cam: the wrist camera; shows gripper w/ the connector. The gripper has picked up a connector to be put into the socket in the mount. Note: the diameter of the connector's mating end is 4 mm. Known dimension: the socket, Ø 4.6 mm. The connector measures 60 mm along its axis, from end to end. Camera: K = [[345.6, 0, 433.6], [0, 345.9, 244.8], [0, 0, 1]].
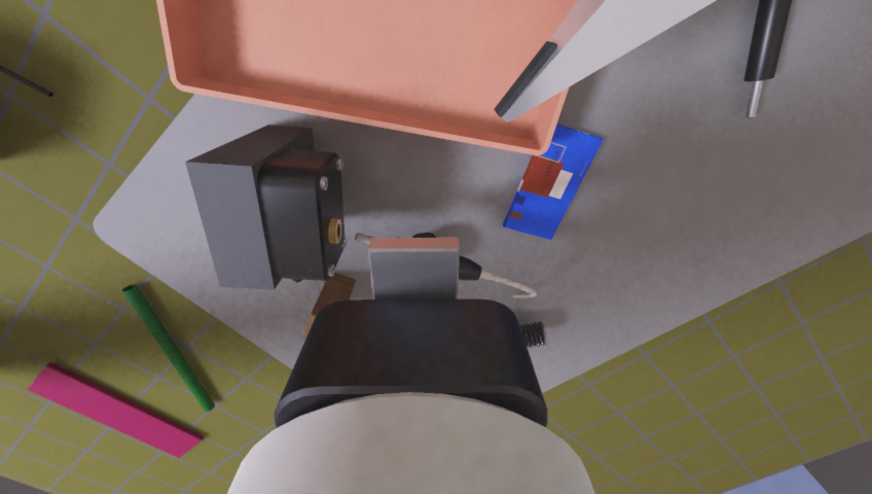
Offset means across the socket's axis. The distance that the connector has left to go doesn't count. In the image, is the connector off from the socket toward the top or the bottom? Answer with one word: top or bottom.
bottom
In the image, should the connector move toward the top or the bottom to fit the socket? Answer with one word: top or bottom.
top
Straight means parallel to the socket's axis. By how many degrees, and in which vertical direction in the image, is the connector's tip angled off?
13° up
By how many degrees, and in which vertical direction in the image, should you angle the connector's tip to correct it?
13° down
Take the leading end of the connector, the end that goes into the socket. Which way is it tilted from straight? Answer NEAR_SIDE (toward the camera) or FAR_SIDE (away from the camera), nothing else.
NEAR_SIDE
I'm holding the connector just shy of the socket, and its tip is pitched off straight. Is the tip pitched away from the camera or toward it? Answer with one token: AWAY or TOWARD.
TOWARD
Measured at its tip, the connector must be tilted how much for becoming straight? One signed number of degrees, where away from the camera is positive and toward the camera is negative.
+6°
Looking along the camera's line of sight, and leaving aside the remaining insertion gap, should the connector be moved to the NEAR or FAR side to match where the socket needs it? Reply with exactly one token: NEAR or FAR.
NEAR
